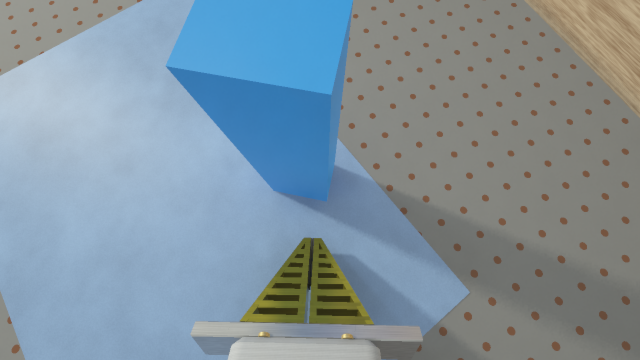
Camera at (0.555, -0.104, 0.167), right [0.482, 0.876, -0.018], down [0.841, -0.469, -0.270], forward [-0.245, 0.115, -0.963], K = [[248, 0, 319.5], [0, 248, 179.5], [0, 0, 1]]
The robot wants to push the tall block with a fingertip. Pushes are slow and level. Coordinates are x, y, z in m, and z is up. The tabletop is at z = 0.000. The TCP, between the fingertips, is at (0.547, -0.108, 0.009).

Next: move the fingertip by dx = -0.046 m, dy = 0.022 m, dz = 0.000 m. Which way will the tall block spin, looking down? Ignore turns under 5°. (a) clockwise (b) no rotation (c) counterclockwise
c

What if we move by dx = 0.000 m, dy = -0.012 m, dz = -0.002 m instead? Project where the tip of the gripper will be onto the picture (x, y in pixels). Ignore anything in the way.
(295, 250)

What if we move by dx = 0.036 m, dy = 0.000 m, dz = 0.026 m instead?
(345, 306)
